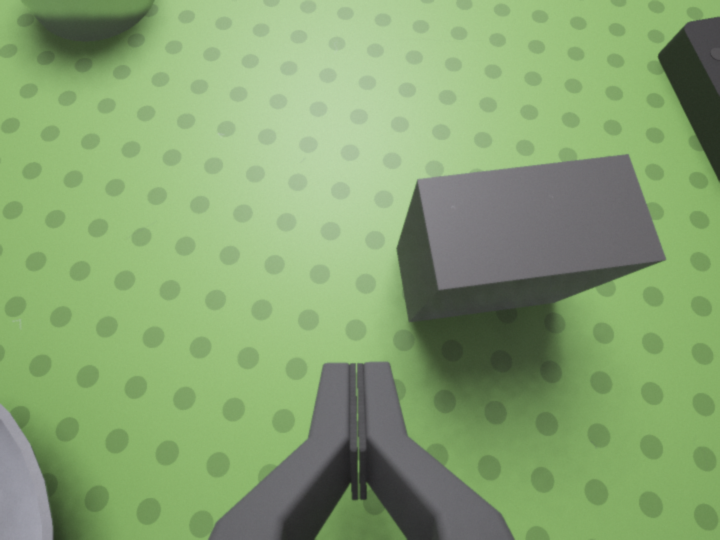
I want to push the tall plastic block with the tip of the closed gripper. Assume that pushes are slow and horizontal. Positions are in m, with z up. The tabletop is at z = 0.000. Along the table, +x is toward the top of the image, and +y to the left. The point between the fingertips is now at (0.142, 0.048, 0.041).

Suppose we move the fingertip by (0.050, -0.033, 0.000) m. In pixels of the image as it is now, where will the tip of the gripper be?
(455, 231)

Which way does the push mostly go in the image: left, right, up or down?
up

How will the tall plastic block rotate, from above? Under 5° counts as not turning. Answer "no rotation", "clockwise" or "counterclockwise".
clockwise
